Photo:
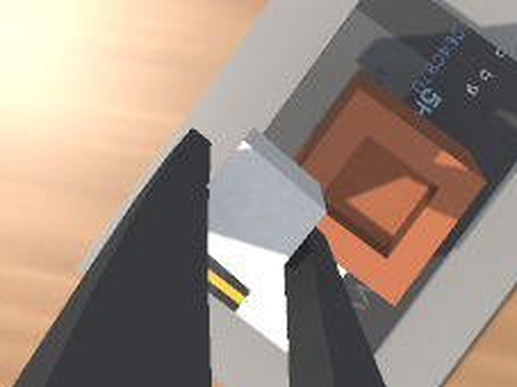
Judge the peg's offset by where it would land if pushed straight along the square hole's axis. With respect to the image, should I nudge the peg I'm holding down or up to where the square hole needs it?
down

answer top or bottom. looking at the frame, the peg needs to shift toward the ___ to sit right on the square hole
bottom

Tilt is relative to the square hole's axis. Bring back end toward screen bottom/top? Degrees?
Toward screen bottom, 7°

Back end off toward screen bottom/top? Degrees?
Toward screen top, 7°

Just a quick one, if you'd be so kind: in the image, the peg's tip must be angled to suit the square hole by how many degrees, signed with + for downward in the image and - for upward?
-7°

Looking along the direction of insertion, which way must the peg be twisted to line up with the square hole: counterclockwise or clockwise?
counterclockwise

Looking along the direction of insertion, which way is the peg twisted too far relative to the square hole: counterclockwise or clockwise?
clockwise

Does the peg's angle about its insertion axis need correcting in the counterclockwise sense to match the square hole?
Yes.

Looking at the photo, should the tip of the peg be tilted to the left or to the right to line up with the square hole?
To the right.

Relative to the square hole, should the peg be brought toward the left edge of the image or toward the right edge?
It should be brought toward the right edge.

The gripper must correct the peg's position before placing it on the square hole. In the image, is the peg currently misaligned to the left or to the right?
To the left

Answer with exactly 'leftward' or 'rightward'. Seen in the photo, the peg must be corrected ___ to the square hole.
rightward
